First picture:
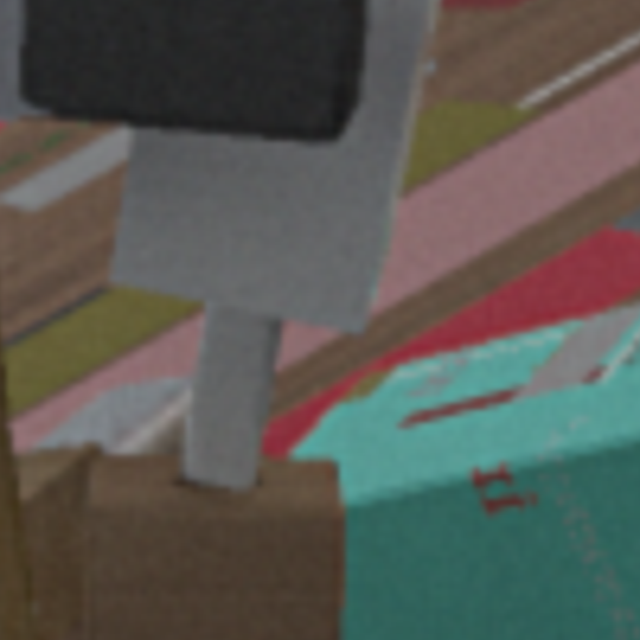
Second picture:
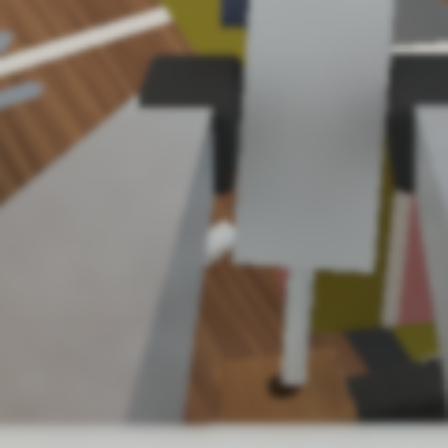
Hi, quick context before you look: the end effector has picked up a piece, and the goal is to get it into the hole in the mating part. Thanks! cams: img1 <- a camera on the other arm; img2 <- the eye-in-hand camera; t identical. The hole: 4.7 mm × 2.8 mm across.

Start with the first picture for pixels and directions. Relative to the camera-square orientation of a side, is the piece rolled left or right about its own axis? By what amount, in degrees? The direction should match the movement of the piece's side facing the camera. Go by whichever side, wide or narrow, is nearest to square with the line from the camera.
Unclear from this view: probably between 25° left and 13° right. A closer look or another angle would help.
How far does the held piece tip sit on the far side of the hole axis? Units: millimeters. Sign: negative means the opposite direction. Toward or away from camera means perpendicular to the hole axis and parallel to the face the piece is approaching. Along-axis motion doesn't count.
-1.1
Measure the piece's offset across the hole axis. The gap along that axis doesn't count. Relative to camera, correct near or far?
Far
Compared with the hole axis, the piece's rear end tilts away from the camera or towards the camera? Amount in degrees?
towards, 11°
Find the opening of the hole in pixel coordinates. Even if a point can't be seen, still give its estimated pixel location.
(215, 480)
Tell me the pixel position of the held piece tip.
(216, 476)
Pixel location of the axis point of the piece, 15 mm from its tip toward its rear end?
(263, 210)
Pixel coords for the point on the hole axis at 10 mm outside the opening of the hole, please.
(215, 295)
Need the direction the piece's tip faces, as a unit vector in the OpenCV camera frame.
[-0.16, 0.86, 0.49]
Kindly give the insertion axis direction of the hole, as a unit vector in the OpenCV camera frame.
[0.00, 0.94, 0.33]
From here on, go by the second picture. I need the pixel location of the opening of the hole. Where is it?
(282, 385)
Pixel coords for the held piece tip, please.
(293, 378)
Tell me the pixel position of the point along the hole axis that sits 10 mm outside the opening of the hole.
(272, 286)
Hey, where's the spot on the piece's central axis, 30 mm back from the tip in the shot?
(316, 55)
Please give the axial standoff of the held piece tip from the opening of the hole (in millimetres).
0.5 mm
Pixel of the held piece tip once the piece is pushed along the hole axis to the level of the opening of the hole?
(293, 383)
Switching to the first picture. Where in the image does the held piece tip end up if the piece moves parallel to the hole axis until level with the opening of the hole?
(216, 486)
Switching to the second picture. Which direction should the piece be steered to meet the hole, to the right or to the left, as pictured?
It should be steered to the left.
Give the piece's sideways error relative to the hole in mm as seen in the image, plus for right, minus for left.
+1.1 mm
